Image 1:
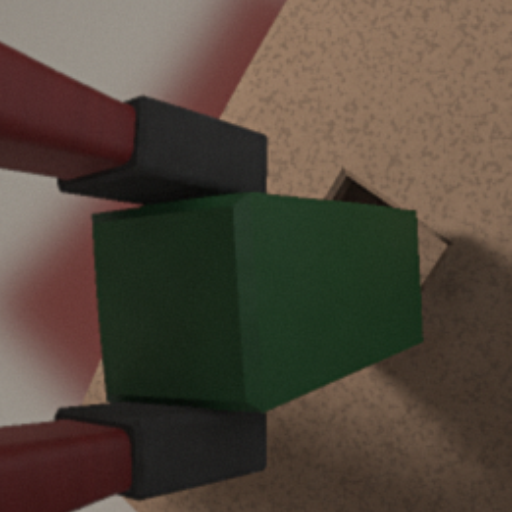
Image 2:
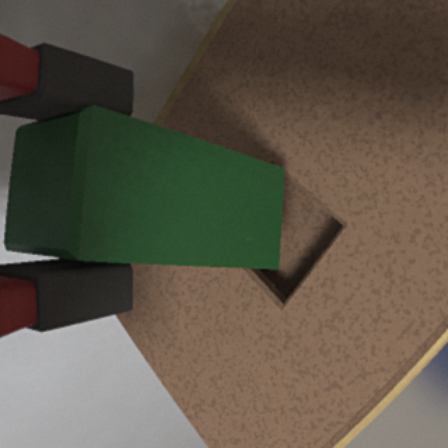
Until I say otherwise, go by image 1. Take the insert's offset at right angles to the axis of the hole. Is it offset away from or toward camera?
Toward
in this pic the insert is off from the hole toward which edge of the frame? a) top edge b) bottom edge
b
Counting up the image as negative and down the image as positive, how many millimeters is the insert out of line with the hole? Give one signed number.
+2.7 mm
